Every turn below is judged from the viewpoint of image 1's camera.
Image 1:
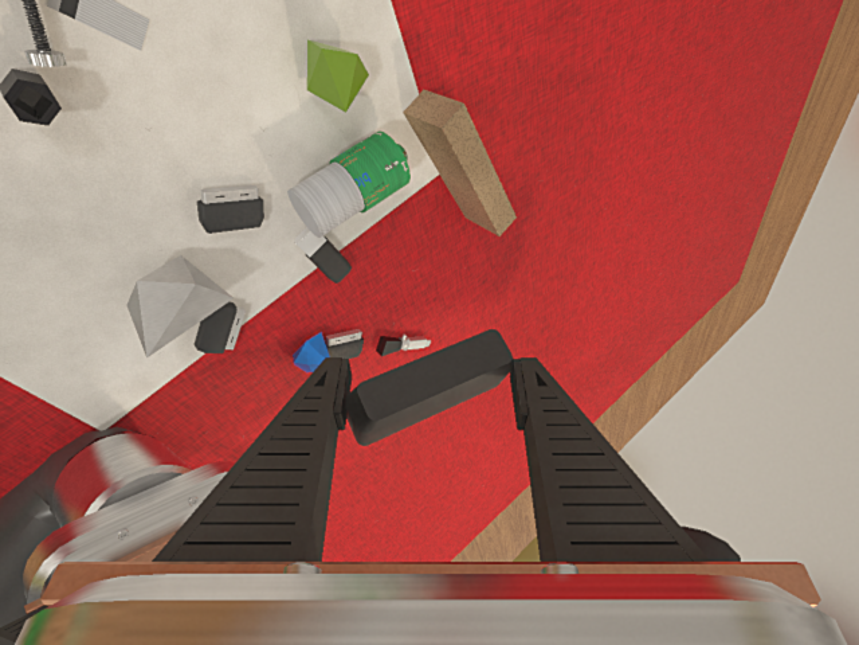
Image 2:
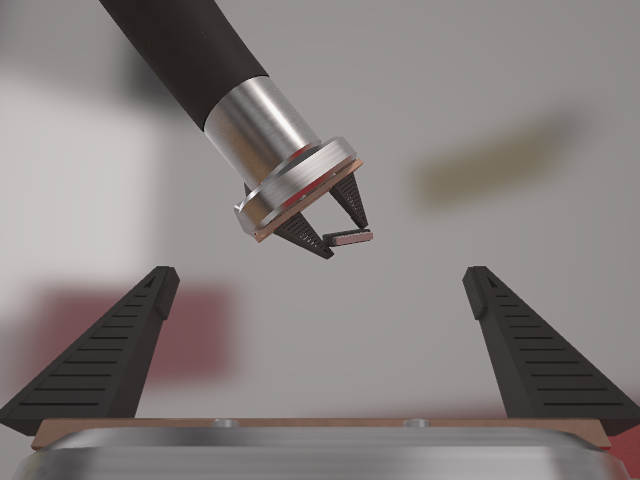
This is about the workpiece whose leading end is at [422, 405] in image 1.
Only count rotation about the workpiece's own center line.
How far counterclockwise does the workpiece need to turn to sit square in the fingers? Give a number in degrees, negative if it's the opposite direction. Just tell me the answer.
-26
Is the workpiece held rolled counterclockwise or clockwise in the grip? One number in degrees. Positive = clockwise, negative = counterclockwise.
-26
